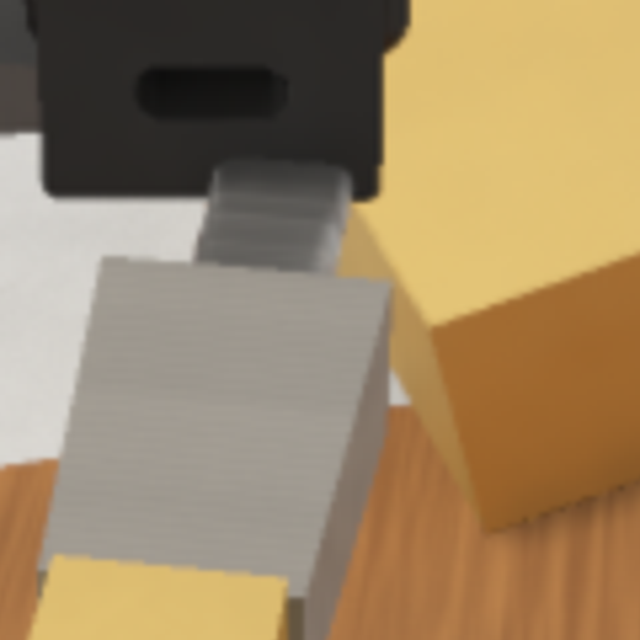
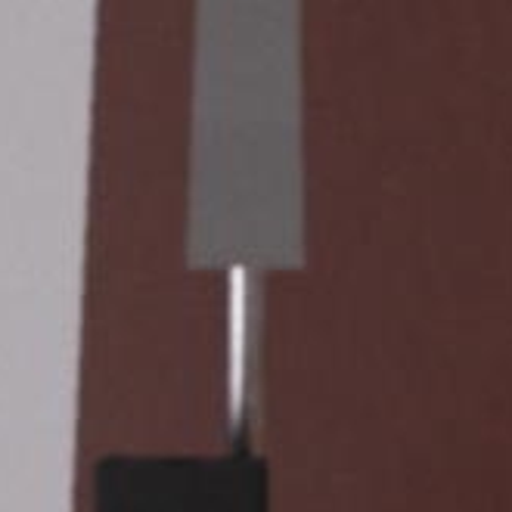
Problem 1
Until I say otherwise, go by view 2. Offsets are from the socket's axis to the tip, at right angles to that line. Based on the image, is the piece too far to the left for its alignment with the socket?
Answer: No

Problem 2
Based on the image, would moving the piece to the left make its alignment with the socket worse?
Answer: No

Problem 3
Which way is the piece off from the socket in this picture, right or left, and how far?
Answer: Right, 4 mm

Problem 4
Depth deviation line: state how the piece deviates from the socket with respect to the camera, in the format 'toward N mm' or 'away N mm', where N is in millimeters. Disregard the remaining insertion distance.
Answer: away 3 mm

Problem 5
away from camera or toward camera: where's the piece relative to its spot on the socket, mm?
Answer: away from camera, 3 mm

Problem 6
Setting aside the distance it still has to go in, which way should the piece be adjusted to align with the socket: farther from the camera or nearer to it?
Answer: Nearer

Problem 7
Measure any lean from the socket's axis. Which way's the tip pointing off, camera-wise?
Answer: Away from the camera.

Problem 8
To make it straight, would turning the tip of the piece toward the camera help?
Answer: Yes

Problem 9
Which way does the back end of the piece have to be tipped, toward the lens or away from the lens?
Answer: Away from the lens
